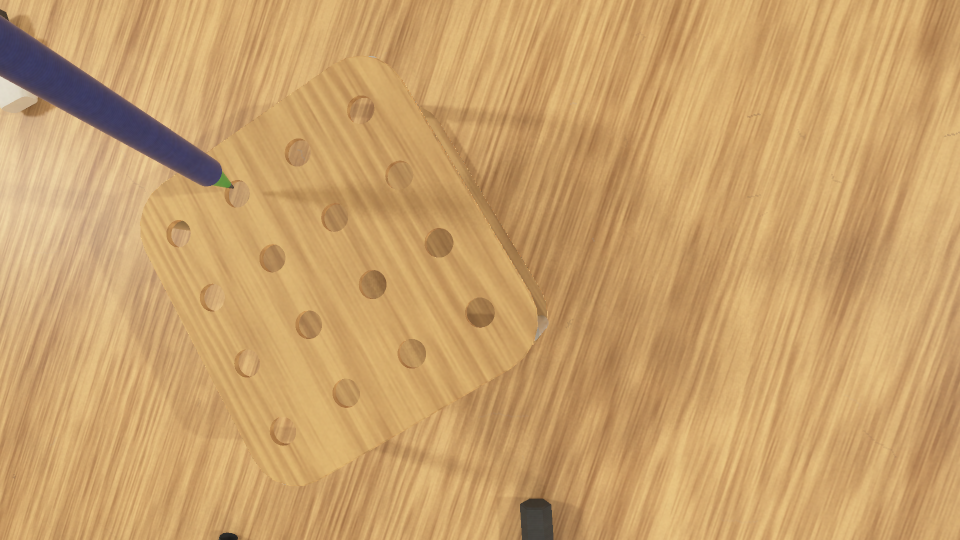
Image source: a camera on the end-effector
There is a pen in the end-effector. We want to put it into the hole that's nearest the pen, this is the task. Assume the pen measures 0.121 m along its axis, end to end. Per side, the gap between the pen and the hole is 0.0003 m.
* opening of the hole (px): x=237, y=193
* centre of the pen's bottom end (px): x=232, y=187
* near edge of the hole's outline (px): x=249, y=197
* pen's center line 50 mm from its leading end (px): x=121, y=120
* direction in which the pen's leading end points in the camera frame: [0.00, 0.12, 0.99]
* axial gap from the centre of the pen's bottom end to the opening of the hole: 5 mm
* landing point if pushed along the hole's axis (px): x=242, y=190
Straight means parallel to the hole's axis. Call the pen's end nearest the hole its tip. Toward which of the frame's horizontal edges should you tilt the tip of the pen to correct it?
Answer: Toward the top edge
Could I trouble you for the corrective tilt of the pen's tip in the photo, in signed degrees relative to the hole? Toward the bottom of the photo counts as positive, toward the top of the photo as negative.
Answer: -7.6°
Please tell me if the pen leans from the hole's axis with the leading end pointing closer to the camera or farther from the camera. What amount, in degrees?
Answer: farther, 8.2°
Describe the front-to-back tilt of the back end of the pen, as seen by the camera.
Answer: Leaning toward the camera
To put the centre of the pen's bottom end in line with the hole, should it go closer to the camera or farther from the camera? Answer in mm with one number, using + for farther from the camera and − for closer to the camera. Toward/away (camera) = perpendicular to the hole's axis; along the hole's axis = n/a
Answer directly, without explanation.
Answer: 2
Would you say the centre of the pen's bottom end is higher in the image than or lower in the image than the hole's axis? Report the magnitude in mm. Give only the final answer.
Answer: higher, 1 mm
